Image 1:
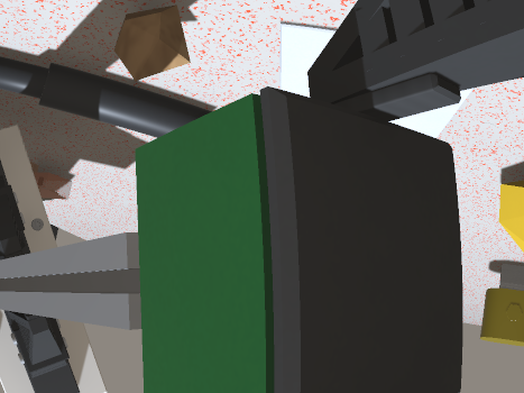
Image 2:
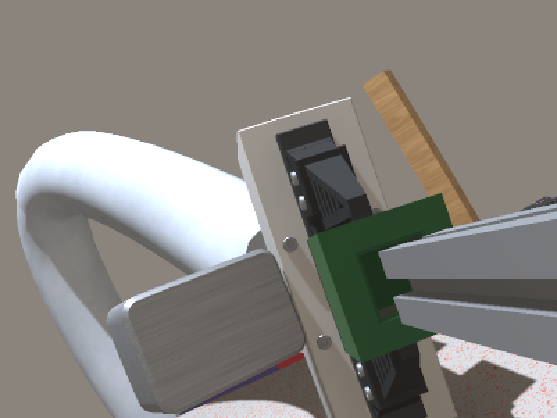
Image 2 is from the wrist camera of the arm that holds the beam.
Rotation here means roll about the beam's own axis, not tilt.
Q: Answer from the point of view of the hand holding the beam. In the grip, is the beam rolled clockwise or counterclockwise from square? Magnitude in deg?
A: Counterclockwise, 18°
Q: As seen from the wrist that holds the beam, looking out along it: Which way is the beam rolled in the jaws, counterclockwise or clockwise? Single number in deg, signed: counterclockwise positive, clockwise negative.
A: 18
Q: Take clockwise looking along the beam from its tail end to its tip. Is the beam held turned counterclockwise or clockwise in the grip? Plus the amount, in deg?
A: Counterclockwise, 18°
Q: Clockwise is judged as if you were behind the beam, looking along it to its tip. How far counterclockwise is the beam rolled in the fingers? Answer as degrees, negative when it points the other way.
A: 18
